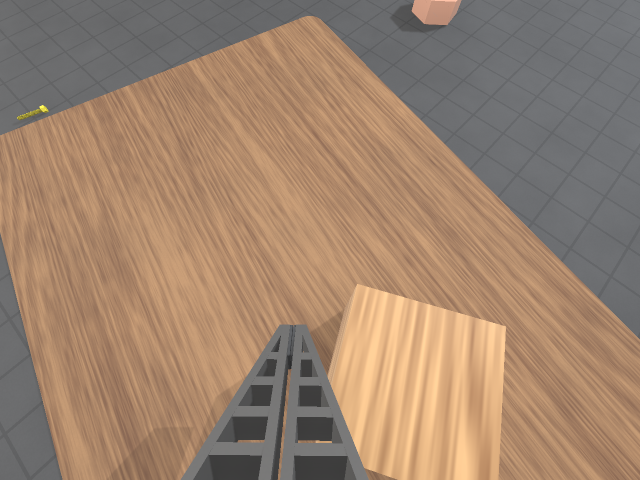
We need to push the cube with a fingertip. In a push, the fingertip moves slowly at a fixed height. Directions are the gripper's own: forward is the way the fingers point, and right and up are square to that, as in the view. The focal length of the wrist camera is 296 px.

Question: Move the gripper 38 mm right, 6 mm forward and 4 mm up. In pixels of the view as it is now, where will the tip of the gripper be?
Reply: [382, 314]

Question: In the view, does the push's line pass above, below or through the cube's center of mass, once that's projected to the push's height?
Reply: Above it

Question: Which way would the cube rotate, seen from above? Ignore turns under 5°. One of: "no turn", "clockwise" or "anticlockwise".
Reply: clockwise

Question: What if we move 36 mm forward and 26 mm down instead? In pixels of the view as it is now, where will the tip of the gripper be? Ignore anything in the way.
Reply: [300, 313]

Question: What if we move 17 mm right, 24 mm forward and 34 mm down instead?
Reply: [330, 339]
